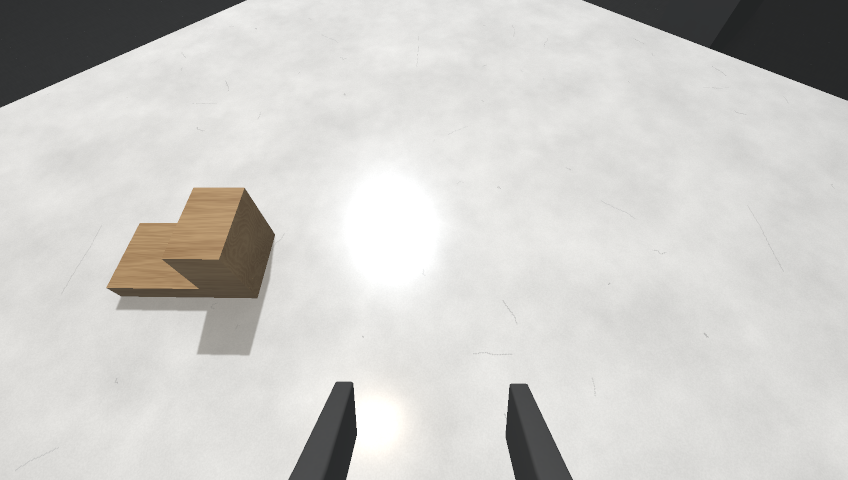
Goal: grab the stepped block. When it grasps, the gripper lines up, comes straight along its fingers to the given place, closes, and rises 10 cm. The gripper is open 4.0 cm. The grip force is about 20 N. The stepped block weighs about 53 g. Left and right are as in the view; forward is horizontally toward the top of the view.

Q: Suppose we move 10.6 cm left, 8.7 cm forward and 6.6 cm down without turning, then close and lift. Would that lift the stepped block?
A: No

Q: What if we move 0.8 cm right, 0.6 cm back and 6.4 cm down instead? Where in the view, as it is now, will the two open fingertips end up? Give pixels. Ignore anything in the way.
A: (402, 449) and (502, 450)

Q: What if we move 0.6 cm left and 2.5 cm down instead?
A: (350, 420) and (475, 422)

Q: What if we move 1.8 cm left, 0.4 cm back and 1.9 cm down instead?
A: (305, 431) and (437, 433)

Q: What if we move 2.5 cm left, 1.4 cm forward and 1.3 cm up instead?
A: (255, 344) and (412, 345)
